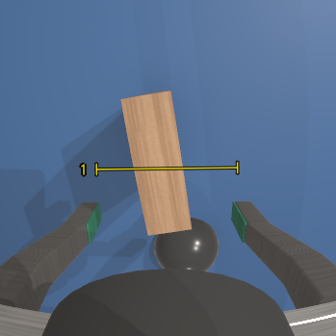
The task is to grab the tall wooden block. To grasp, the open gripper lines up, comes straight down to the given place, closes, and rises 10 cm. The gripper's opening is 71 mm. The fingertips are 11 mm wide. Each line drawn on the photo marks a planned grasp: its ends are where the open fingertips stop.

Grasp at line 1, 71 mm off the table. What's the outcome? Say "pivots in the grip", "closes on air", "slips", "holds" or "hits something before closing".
holds
